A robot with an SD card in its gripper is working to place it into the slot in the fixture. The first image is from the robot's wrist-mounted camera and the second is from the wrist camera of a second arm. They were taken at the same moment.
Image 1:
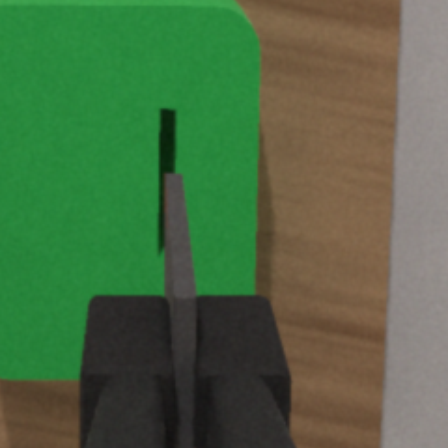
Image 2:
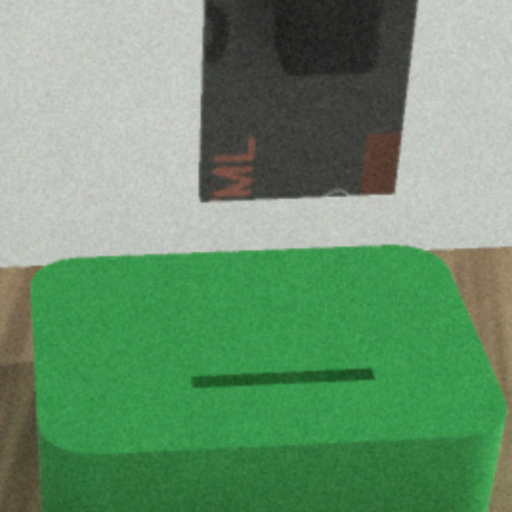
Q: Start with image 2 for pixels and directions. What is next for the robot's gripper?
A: It's lined up and straight, so push it straight in.
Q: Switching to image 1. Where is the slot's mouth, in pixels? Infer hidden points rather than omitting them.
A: (167, 184)
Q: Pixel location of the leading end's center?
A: (172, 263)
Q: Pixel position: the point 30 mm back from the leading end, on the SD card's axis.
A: (182, 403)
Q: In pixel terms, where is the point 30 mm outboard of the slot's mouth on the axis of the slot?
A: (173, 270)
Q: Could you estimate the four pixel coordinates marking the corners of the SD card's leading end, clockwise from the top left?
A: (165, 173), (182, 173), (179, 351), (163, 351)
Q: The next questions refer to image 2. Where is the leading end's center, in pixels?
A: (296, 194)
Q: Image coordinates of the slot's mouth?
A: (282, 378)
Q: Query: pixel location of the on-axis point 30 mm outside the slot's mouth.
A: (298, 179)
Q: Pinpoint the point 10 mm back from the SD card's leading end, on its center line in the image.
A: (302, 120)
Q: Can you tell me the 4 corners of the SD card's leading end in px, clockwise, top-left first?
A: (198, 194), (391, 186), (394, 195), (200, 203)
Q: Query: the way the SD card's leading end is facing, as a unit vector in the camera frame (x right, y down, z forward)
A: [0.00, 0.76, 0.64]
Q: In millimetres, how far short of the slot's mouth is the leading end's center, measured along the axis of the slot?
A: 28 mm
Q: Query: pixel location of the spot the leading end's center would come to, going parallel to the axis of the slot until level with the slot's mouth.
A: (282, 378)
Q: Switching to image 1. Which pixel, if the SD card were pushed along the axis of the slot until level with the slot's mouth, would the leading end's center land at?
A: (167, 185)
